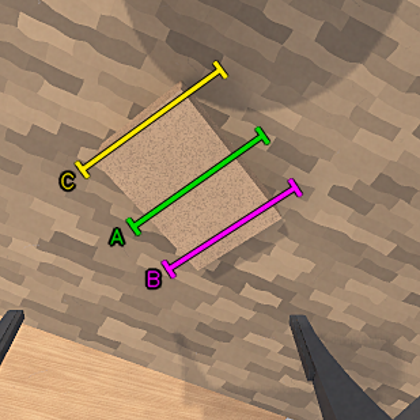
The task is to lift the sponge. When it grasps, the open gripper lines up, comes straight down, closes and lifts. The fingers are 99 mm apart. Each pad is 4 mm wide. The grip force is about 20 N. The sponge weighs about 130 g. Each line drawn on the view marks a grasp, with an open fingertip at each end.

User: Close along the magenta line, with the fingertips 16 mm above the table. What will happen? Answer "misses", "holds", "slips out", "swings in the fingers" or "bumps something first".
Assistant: holds
